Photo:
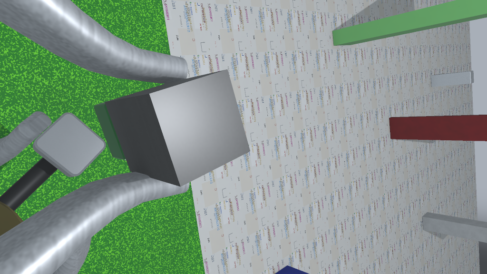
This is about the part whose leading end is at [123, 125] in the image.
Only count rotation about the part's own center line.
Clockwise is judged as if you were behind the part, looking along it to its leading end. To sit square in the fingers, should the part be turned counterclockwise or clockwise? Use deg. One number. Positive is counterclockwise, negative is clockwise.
-18.9
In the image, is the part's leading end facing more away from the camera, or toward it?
away
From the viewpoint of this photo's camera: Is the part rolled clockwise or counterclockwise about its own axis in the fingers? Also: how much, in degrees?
counterclockwise, 18.9 degrees
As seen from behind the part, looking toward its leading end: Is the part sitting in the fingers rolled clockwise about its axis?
no
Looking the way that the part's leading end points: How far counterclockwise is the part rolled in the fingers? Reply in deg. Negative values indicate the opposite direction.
+18.9
